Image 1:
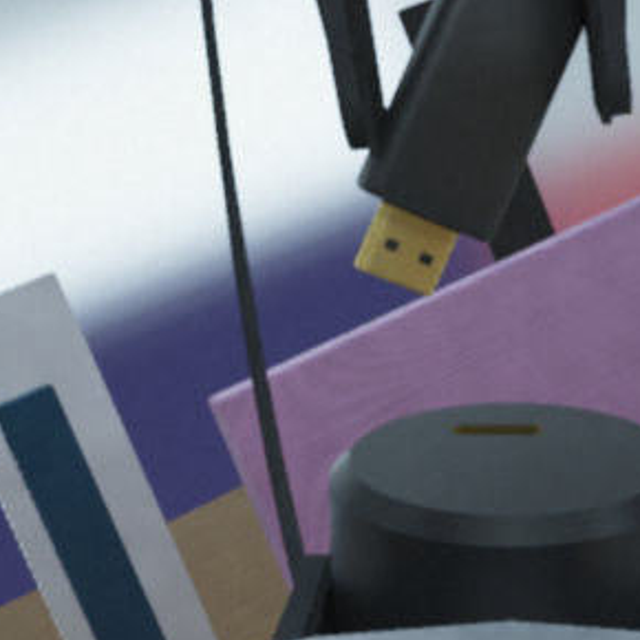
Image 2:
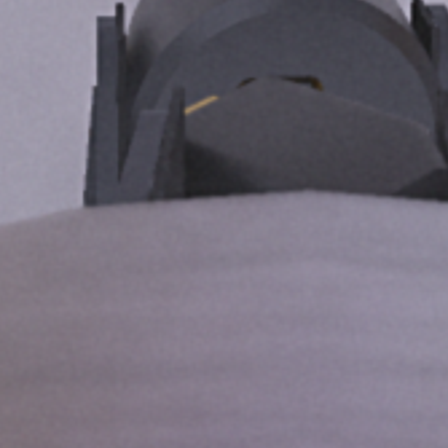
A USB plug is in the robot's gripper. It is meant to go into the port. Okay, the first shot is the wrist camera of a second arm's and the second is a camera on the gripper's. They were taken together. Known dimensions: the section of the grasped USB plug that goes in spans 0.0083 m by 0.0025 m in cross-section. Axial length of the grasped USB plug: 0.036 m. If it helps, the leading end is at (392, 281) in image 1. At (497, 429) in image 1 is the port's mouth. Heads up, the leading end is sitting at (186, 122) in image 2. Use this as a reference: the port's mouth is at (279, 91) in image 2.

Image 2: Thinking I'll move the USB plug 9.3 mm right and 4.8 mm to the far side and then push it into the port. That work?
No. Tilt the USB plug's tail end 25° left and 5° to the far side, pivoting on its leading end. Roll it 15° clockwise, as seen from its tail end. Then make that move, and guide it straight in.
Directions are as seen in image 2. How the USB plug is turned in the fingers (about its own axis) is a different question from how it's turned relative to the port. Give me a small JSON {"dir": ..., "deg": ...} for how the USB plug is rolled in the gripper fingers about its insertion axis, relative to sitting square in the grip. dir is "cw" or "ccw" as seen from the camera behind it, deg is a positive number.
{"dir": "ccw", "deg": 19}
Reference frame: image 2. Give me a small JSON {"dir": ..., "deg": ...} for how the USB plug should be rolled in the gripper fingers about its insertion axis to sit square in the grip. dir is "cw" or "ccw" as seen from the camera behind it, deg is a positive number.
{"dir": "cw", "deg": 19}
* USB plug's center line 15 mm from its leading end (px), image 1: (454, 139)
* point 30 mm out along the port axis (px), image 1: (496, 118)
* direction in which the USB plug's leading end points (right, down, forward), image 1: [-0.40, 0.92, 0.01]
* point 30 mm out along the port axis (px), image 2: (319, 225)
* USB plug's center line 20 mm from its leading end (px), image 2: (297, 168)
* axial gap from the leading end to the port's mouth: 14.0 mm
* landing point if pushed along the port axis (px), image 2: (179, 68)
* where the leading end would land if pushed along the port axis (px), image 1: (394, 420)
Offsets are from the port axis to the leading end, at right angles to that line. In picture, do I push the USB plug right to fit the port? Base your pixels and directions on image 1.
Yes
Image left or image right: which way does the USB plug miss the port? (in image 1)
Image left
